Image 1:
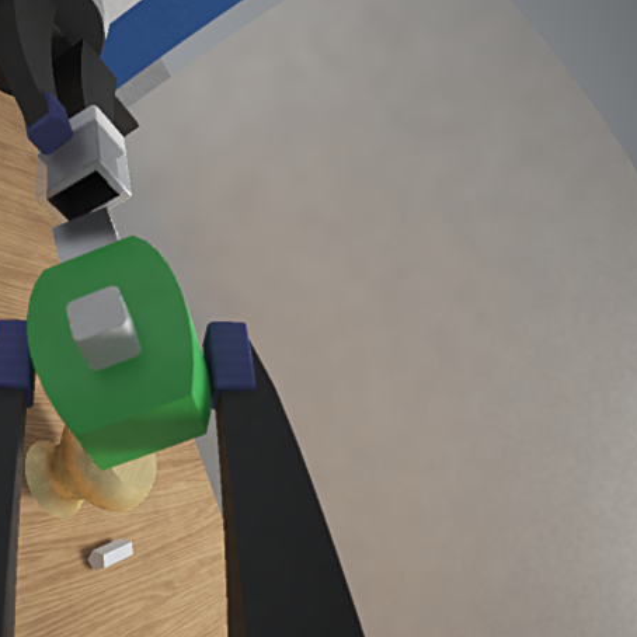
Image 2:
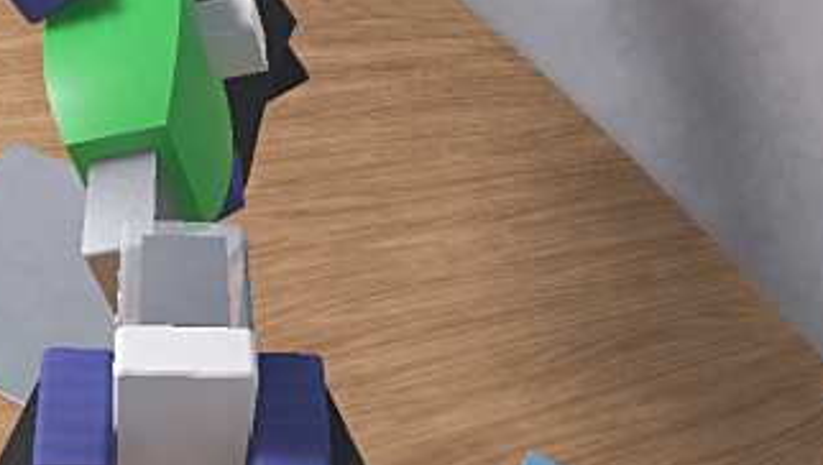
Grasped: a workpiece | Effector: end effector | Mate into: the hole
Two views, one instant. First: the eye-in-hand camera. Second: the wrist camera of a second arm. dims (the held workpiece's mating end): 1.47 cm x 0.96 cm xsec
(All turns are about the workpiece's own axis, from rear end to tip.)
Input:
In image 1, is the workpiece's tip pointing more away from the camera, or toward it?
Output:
Away
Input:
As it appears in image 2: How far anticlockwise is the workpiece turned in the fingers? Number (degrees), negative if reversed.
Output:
-19
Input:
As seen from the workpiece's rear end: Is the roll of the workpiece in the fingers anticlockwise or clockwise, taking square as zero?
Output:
Anticlockwise
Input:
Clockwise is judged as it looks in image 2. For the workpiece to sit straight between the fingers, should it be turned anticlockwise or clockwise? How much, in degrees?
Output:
Anticlockwise, 19°
